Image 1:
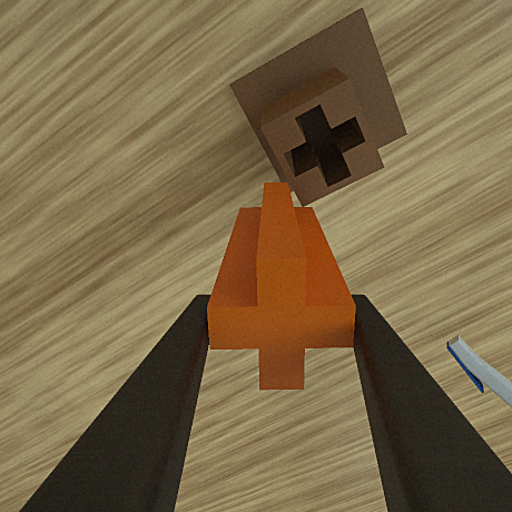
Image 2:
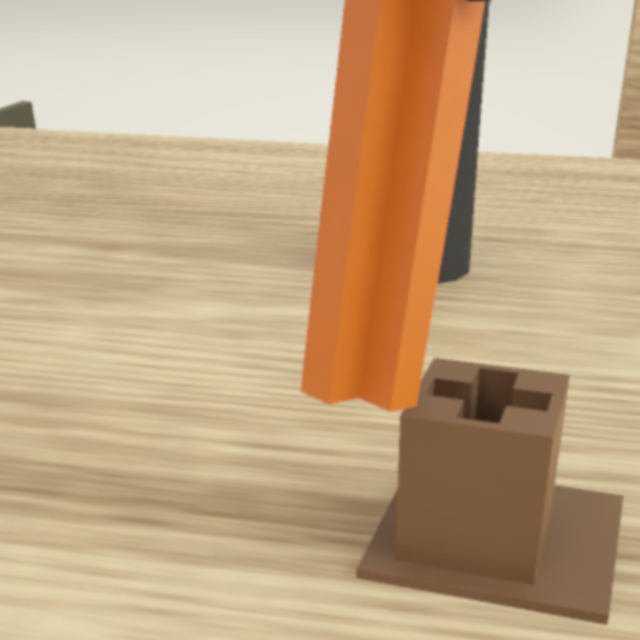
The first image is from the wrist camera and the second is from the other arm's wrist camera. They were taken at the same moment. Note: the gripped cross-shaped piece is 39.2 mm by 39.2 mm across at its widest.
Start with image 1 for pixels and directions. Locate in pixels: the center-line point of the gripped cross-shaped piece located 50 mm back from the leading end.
(277, 244)

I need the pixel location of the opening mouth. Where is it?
(324, 147)

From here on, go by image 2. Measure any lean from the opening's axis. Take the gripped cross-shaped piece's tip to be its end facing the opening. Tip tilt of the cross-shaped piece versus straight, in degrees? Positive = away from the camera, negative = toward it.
-8°

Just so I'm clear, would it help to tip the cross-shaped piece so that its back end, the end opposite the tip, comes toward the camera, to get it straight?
Yes

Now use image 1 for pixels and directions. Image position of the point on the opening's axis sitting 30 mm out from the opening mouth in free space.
(331, 164)

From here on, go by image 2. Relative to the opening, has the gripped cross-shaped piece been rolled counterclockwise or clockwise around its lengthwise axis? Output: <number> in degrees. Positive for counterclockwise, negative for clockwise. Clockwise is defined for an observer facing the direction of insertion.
-27

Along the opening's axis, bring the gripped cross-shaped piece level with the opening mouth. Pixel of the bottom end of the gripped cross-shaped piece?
(357, 405)

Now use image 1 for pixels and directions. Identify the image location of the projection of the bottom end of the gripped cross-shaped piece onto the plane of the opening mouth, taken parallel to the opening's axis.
(276, 214)

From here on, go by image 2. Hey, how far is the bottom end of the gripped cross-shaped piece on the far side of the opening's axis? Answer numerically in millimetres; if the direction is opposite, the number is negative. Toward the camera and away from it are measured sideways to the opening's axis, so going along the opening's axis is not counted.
-12.6

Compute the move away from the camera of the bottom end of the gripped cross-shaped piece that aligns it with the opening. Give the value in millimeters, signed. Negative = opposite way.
+12.6

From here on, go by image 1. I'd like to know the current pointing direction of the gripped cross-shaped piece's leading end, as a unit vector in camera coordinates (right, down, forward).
[-0.02, -0.35, 0.94]

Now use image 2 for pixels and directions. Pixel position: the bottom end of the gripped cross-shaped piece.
(357, 389)

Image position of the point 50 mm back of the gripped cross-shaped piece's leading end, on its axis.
(380, 230)

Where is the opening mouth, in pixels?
(488, 394)

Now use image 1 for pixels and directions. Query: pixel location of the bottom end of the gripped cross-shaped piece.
(276, 218)

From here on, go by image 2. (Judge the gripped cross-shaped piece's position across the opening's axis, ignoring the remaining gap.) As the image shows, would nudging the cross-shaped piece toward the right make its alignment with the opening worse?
No

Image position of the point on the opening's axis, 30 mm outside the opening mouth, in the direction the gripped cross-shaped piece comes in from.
(496, 307)
